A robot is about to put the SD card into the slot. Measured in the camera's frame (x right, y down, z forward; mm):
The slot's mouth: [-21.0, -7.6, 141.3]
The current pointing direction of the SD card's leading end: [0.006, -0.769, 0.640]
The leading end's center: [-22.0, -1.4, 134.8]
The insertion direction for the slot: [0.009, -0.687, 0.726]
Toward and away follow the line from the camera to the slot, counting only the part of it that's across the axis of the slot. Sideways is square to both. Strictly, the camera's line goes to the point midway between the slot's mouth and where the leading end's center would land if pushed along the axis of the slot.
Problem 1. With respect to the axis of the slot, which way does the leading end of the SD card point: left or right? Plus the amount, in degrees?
Left, 1.8 degrees

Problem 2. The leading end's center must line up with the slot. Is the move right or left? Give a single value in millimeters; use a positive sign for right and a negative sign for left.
+0.9

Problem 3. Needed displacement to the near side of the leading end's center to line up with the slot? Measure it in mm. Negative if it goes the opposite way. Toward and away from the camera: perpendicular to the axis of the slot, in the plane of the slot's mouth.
+0.2

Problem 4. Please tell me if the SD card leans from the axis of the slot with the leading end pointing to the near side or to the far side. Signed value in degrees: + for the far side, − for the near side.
-6.6
